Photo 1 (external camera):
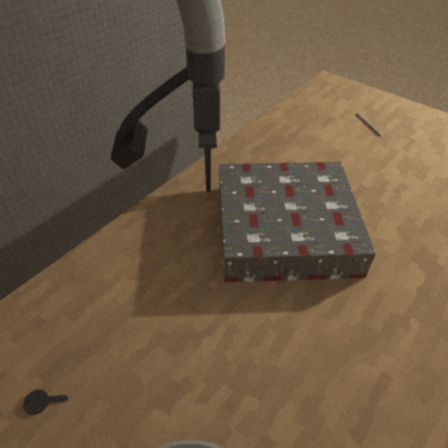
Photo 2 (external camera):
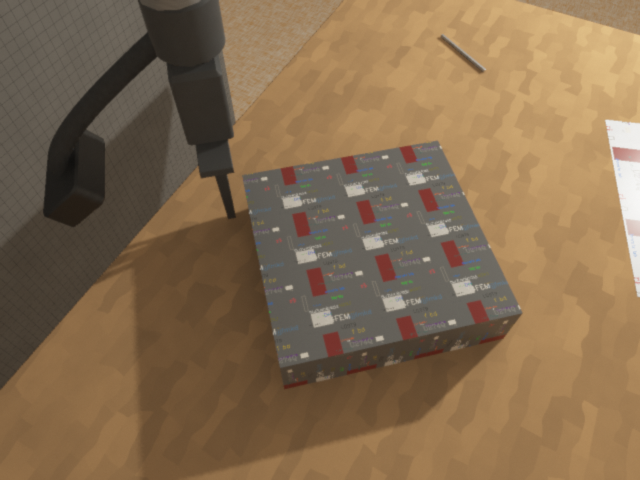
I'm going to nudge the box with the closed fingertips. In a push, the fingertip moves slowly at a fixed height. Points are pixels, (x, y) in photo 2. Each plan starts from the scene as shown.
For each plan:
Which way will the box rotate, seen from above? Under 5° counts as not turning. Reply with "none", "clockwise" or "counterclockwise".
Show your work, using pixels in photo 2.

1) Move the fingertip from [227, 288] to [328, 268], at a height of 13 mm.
Center of mass: [367, 253]
The line of the push goes through the center of mass.
That leaves almost no lever to turn it.
Answer: none

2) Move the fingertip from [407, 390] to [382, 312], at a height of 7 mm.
Center of mass: [367, 253]
The line of the push goes through the center of mass.
That leaves almost no lever to turn it.
Answer: none

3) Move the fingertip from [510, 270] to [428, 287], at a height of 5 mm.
Center of mass: [367, 253]
Looking along the push, its line passes 32 mm left of the center of mass.
Pushing on the left turns it clockwise.
Answer: clockwise

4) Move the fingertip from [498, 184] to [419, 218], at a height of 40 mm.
Center of mass: [367, 253]
Looking along the push, its line passes 3 mm right of the center of mass.
That leaves almost no lever to turn it.
Answer: none

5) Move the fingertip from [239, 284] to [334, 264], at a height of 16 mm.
Center of mass: [367, 253]
The line of the push goes through the center of mass.
That leaves almost no lever to turn it.
Answer: none

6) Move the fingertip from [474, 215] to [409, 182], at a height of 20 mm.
Center of mass: [367, 253]
Looking along the push, its line passes 88 mm right of the center of mass.
Pushing on the right turns it counterclockwise.
Answer: counterclockwise

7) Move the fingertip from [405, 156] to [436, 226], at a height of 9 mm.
Center of mass: [367, 253]
Looking along the push, its line passes 70 mm left of the center of mass.
Pushing on the left turns it clockwise.
Answer: clockwise

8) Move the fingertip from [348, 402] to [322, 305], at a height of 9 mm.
Center of mass: [367, 253]
Looking along the push, its line passes 45 mm left of the center of mass.
Pushing on the left turns it clockwise.
Answer: clockwise
